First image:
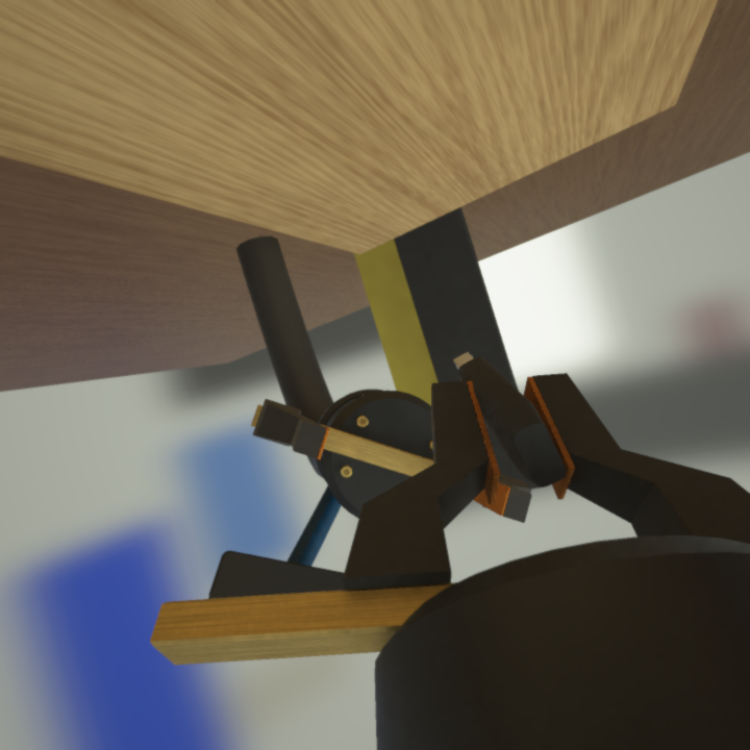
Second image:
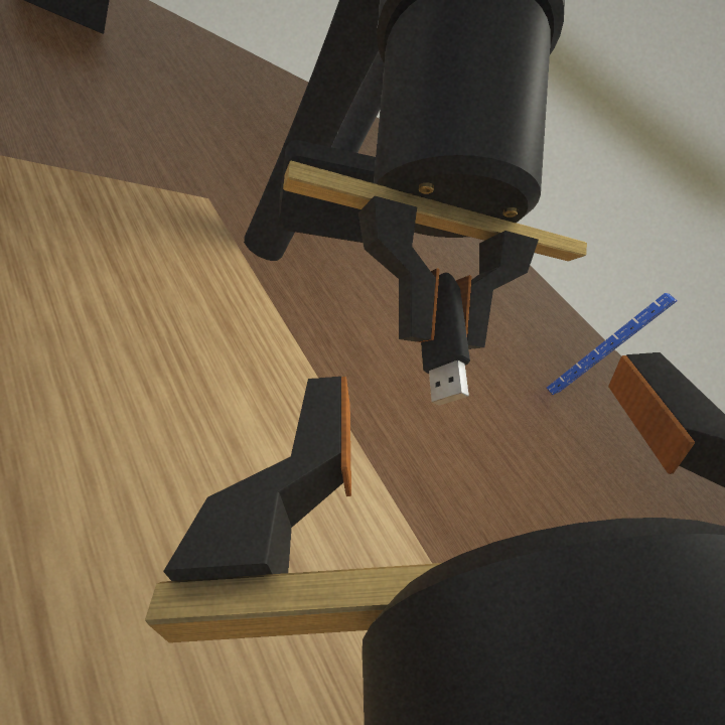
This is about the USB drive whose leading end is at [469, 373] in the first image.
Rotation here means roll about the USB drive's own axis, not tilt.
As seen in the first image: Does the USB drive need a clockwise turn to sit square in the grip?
yes
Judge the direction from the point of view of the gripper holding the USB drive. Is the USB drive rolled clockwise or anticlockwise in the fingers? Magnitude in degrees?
anticlockwise, 25°
